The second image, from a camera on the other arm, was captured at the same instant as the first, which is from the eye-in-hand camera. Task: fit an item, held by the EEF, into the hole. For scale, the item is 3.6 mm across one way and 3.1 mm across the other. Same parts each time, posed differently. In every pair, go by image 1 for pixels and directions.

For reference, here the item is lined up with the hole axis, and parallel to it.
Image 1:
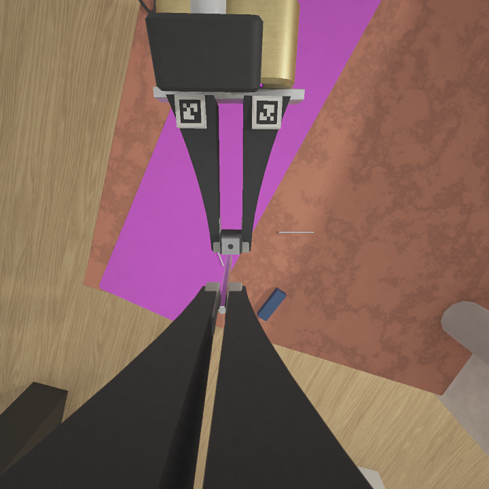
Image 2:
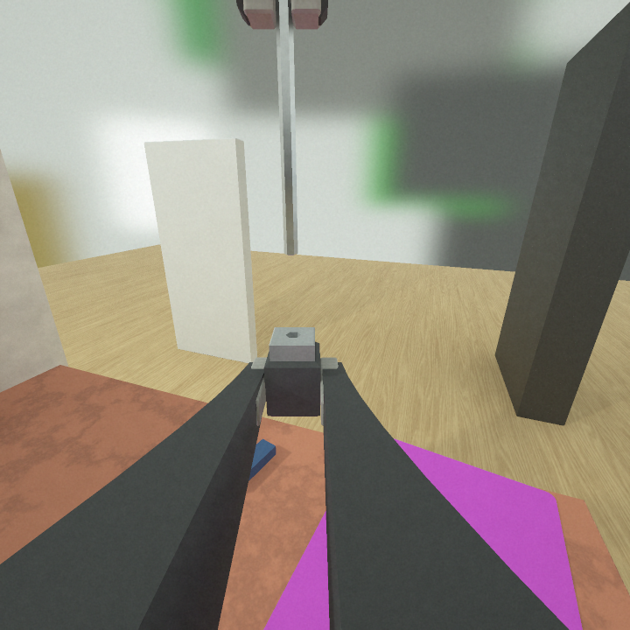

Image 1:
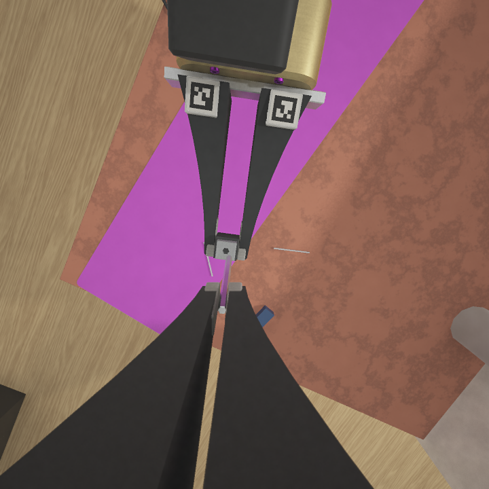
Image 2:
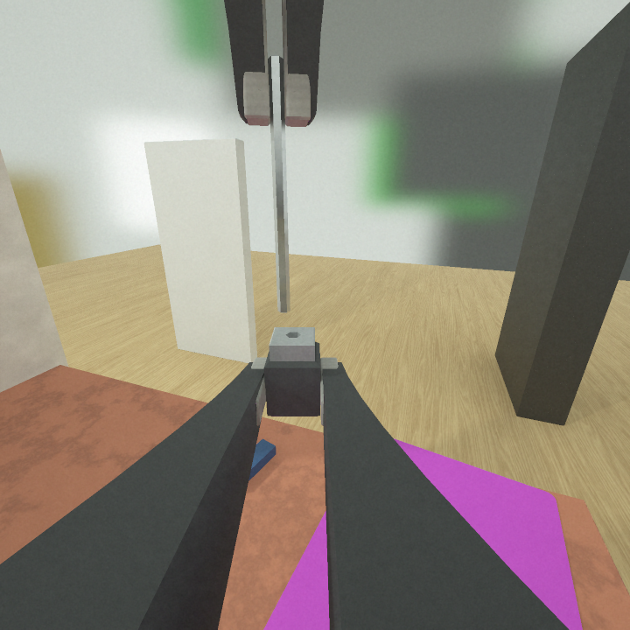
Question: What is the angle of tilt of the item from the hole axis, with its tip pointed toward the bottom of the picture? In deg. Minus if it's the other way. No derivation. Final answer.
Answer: -4
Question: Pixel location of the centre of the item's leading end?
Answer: (229, 257)
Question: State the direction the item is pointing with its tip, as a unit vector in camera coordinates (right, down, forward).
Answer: [-0.02, -0.27, 0.96]

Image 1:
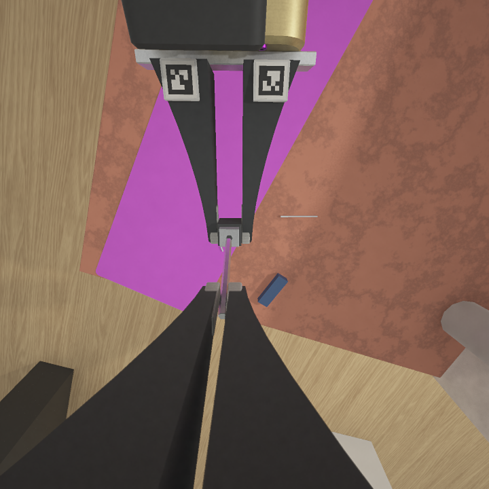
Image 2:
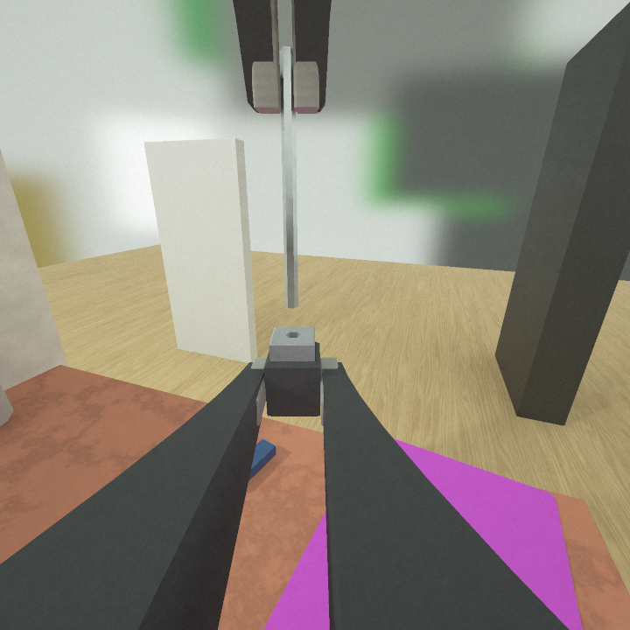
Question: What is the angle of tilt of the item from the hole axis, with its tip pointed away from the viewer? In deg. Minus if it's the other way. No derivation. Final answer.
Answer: -9
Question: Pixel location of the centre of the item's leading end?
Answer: (228, 240)
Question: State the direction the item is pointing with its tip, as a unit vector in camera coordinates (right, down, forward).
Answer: [-0.02, -0.49, 0.87]

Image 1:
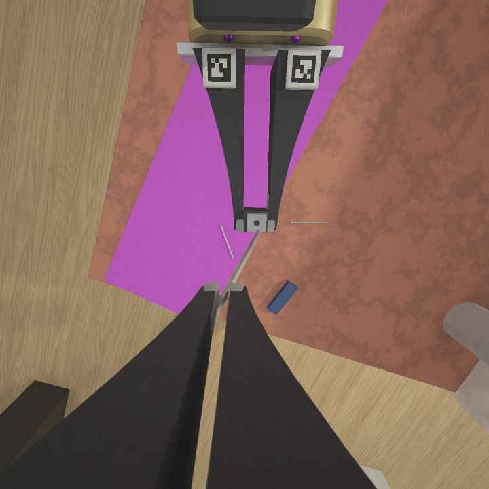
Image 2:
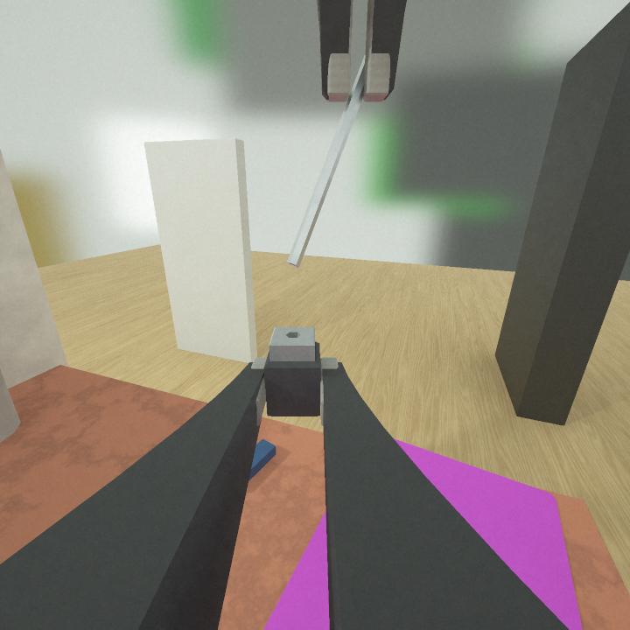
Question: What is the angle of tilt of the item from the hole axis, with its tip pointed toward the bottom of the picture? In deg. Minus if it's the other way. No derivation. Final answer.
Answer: -21
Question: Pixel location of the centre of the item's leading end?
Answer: (258, 232)
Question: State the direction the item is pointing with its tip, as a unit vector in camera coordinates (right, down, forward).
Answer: [0.34, -0.58, 0.74]

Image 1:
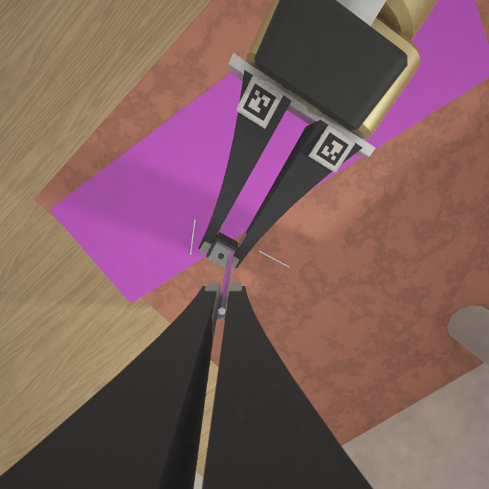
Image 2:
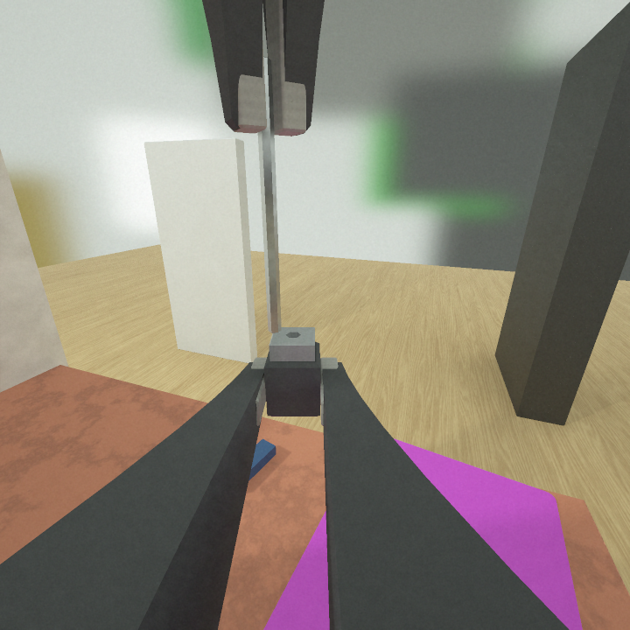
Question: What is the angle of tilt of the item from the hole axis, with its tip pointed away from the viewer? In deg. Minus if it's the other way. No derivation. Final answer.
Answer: -1
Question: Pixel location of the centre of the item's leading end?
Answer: (230, 255)
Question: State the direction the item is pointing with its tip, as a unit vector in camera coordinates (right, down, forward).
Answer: [0.00, -0.30, 0.95]
